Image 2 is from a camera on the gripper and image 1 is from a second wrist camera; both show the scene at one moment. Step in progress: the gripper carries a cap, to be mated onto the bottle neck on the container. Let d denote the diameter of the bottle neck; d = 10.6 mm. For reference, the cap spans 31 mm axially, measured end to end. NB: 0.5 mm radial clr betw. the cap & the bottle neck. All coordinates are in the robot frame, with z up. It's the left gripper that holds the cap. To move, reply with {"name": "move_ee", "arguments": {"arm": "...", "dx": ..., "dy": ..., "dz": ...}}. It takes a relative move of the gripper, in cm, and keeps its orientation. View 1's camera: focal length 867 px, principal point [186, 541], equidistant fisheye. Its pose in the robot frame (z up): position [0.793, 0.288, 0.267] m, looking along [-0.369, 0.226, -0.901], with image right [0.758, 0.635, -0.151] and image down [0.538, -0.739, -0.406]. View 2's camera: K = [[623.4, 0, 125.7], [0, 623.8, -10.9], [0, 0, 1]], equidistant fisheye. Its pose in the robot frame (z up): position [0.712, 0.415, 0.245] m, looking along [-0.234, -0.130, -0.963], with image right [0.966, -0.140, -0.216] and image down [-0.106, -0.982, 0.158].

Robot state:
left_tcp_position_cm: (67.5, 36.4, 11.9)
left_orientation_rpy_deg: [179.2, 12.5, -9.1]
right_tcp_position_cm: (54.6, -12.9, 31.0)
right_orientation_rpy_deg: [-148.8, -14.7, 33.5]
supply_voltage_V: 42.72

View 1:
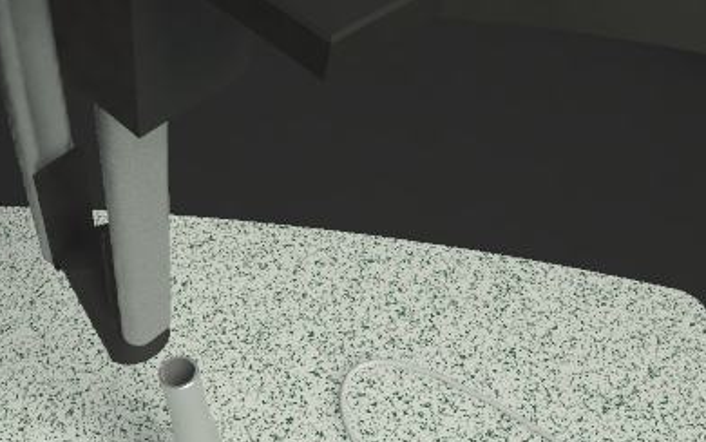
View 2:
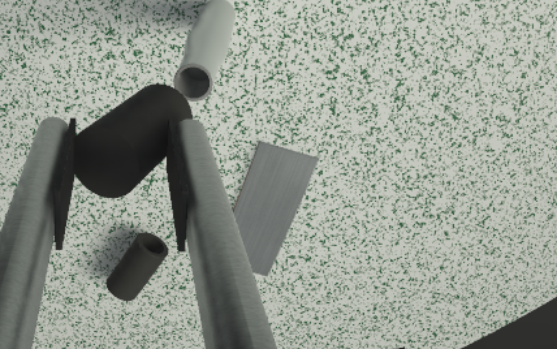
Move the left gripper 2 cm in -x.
{"name": "move_ee", "arguments": {"arm": "left", "dx": -2.0, "dy": 0.0, "dz": 0.0}}

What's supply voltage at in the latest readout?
42.72 V

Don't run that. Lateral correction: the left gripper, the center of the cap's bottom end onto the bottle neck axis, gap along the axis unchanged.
{"name": "move_ee", "arguments": {"arm": "left", "dx": 0.7, "dy": 0.4, "dz": 0.0}}
